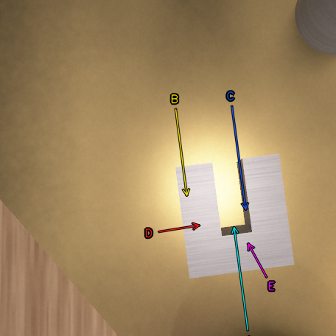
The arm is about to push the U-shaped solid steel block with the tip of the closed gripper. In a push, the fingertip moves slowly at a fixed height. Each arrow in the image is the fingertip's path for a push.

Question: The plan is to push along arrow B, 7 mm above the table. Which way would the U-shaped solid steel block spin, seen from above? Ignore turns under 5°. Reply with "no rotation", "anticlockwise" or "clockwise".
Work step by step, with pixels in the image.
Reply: The push goes from (175, 109) to (186, 195).
In the image, it goes mostly down.
The center of mass is at (232, 217).
The push's line passes left of the center of mass.
Pushing down, left of the center of mass, turns it counterclockwise.
Answer: anticlockwise
